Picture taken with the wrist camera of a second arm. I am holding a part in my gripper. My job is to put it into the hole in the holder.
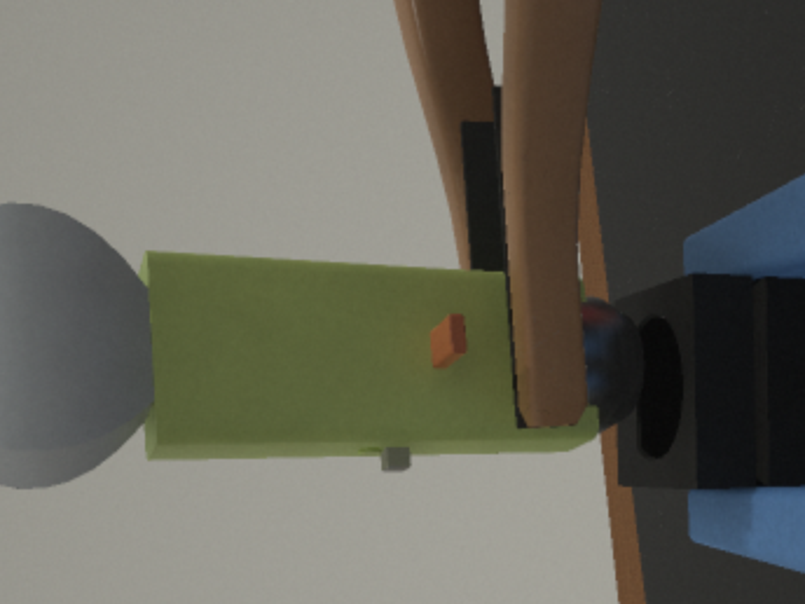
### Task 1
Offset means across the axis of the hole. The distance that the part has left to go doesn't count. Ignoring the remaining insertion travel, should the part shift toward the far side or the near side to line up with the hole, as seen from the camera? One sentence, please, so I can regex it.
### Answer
It should shift toward the near side.
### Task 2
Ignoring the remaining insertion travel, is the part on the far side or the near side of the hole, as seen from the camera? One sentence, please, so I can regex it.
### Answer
It is on the far side.
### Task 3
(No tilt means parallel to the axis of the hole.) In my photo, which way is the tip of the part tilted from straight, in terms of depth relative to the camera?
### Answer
Away from the camera
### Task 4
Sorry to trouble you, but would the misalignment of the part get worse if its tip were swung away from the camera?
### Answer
Yes
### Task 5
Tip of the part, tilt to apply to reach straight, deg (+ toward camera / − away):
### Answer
6°
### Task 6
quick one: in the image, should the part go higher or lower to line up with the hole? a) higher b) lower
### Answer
b
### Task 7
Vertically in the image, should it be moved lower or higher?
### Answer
Lower
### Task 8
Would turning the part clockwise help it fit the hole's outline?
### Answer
Yes.
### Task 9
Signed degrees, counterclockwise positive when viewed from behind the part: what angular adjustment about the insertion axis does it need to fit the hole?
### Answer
-10
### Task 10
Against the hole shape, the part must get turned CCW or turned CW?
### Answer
CW
